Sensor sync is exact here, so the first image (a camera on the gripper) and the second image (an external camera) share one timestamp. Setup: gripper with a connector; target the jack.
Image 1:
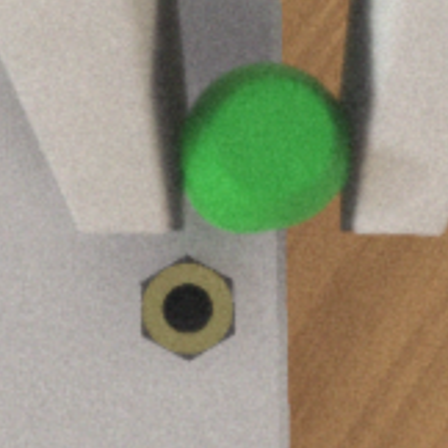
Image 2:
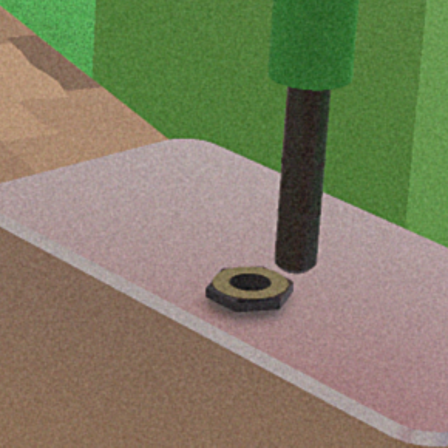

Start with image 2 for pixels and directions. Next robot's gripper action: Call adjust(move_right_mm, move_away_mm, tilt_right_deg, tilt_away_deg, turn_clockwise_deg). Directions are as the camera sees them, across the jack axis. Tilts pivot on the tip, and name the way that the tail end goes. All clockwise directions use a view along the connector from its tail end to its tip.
adjust(-6.5, 15.0, 0, 0, 0)
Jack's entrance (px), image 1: [187, 308]
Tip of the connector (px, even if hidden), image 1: [233, 186]
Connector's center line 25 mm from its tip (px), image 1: [243, 175]
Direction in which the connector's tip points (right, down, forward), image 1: [-0.05, -0.11, 0.99]
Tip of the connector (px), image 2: [295, 267]
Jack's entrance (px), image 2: [250, 282]
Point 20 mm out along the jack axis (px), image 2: [258, 163]
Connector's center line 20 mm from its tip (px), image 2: [305, 141]
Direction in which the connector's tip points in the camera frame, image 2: [-0.11, 0.96, 0.26]
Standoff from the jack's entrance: 9.7 mm
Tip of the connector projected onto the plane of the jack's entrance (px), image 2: [290, 327]
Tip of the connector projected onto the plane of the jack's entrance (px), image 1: [230, 190]
